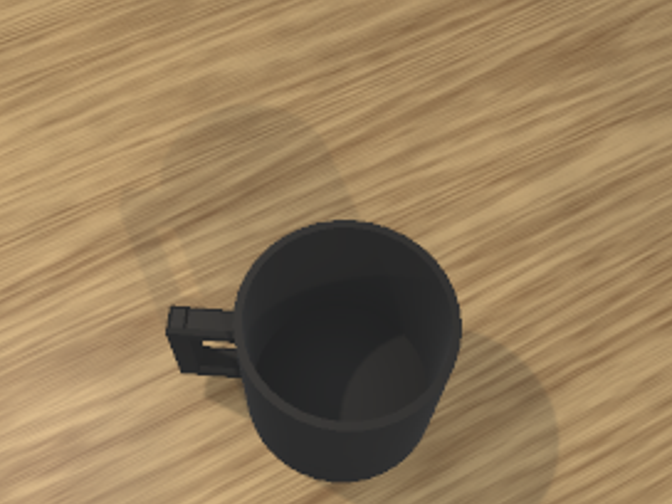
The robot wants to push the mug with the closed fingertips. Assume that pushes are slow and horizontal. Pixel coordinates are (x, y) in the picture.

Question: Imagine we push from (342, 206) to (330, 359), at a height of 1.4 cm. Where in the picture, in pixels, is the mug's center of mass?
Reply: (328, 362)

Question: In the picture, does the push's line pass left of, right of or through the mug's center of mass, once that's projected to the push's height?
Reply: Through it

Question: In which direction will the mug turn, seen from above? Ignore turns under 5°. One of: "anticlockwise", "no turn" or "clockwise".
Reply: no turn
